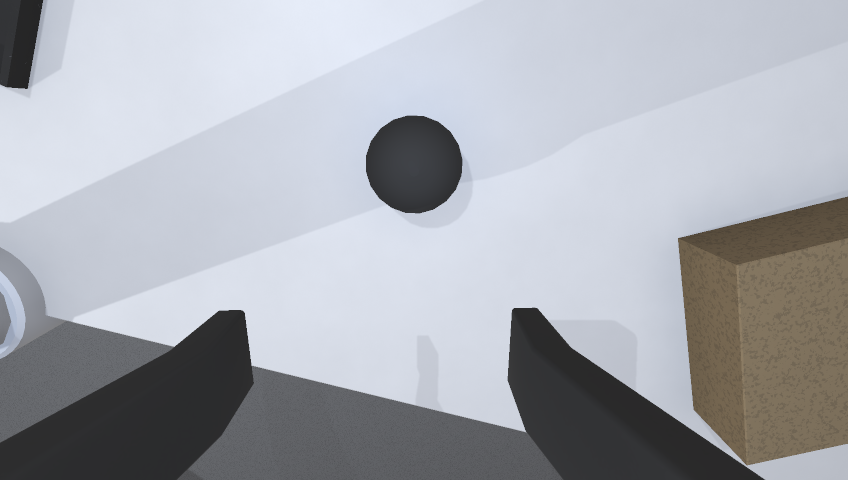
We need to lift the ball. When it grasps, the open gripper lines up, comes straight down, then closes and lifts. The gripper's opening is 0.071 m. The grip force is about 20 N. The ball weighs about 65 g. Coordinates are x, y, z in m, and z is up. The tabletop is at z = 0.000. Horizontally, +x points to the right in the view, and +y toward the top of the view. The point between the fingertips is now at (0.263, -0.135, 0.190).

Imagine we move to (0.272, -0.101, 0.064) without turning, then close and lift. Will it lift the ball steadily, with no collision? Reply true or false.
false

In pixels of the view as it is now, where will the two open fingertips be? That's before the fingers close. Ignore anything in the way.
(346, 169) and (478, 168)

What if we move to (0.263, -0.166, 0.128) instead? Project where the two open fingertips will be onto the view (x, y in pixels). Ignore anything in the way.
(311, 338) and (475, 336)

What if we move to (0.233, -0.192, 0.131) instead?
(245, 394) and (406, 392)

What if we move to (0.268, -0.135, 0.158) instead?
(297, 299) and (502, 298)

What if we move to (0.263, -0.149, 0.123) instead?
(311, 297) and (475, 295)

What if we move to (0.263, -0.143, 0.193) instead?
(248, 380) and (510, 377)

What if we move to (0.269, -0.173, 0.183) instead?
(287, 446) and (515, 443)

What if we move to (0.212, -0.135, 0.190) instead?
(58, 350) and (322, 348)

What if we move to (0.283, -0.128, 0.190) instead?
(318, 324) and (581, 321)
